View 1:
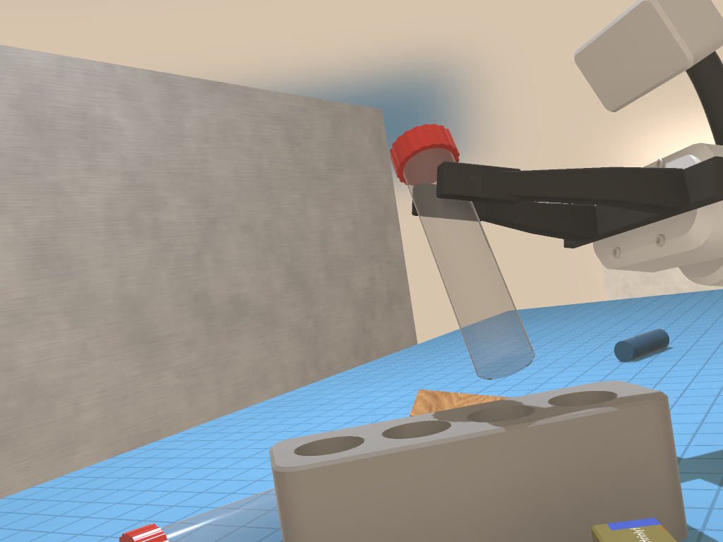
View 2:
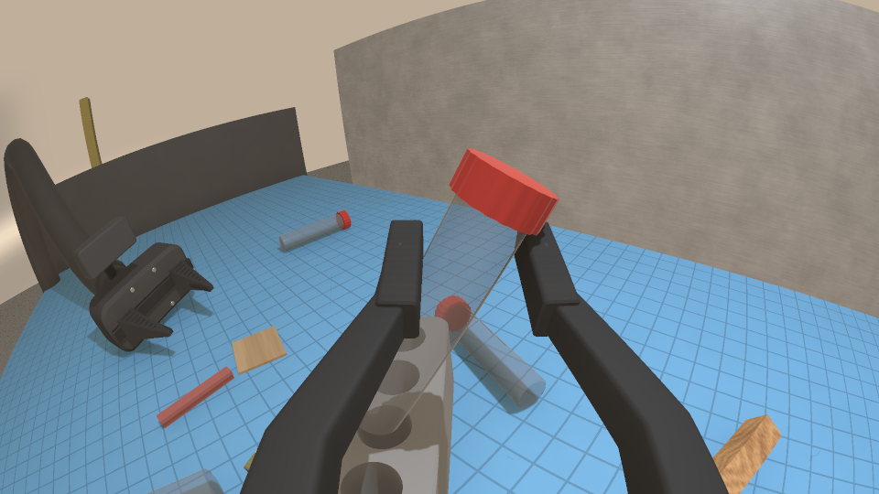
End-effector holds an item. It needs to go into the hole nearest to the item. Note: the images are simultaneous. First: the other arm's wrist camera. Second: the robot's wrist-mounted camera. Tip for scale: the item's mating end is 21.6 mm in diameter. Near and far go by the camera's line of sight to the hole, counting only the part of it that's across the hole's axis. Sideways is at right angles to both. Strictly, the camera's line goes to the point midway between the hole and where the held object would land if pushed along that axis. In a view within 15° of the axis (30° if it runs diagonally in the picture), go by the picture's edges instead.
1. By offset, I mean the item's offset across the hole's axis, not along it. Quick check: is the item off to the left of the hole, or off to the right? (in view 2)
It's off to the left.

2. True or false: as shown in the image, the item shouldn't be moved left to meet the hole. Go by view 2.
True

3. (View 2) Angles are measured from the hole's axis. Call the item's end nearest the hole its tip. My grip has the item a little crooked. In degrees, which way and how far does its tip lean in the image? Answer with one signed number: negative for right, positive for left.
29°

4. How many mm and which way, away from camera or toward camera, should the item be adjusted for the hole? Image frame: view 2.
4 mm away from the camera.

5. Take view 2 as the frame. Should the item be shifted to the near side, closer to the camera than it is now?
No

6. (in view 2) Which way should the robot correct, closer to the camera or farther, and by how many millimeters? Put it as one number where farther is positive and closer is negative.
+4 mm
